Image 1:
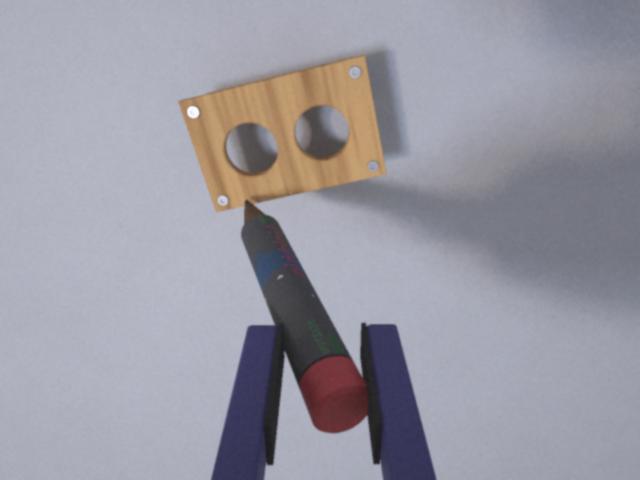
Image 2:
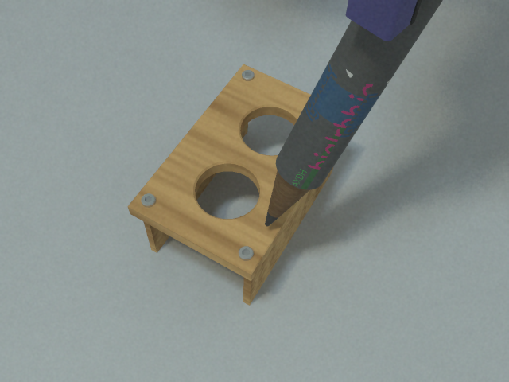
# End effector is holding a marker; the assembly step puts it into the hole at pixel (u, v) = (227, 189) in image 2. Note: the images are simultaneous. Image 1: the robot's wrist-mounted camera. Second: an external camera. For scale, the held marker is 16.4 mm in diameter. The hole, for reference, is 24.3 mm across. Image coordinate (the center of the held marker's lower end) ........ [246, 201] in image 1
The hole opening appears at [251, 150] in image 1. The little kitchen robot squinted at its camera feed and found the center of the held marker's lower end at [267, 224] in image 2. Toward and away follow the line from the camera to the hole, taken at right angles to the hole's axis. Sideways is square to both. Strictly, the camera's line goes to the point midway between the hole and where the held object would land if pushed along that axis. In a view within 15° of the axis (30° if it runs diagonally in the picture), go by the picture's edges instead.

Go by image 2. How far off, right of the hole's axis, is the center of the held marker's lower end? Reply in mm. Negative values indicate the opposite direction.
15
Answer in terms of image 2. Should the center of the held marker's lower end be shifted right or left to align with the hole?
Left
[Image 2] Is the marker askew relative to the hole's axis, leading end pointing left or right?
Left
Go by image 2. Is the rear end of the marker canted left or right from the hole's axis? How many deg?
18° right
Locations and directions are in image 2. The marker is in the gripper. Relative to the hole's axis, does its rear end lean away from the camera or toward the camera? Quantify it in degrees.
9° away
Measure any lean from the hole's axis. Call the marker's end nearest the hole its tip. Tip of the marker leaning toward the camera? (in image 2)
Yes
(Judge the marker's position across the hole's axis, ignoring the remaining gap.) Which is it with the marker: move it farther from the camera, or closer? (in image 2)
Move it farther from the camera, 17 mm.
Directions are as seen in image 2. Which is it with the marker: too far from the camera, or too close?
Too close to the camera, 17 mm.
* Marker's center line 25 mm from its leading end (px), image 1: [258, 226]
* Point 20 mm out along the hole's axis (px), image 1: [244, 161]
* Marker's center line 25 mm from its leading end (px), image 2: [294, 179]
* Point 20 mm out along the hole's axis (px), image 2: [226, 158]
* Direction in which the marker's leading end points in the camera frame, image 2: [-0.33, 0.61, 0.72]
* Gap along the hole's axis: 5 mm
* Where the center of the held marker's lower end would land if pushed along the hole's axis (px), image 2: [266, 231]
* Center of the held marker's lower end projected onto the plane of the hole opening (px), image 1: [247, 197]
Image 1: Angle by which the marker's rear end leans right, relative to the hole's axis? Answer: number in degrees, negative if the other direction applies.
20
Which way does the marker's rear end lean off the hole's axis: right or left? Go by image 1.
Right
